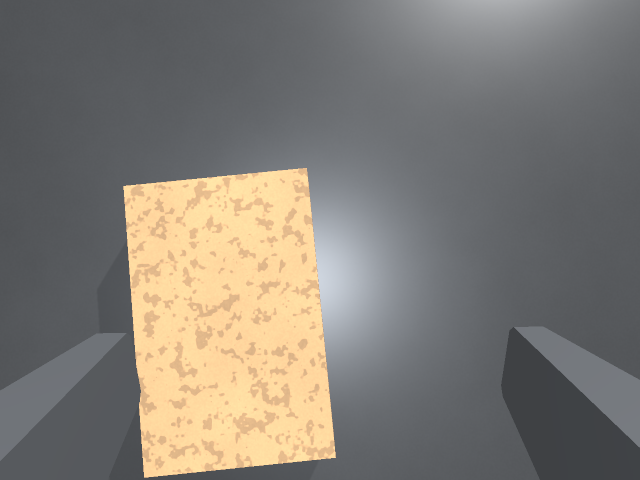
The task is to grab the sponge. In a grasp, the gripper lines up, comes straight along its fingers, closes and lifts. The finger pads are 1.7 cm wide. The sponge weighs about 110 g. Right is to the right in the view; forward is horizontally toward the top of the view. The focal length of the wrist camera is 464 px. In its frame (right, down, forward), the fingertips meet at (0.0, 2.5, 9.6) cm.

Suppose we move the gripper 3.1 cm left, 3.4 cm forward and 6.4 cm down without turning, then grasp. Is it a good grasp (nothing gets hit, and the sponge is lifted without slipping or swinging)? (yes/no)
yes
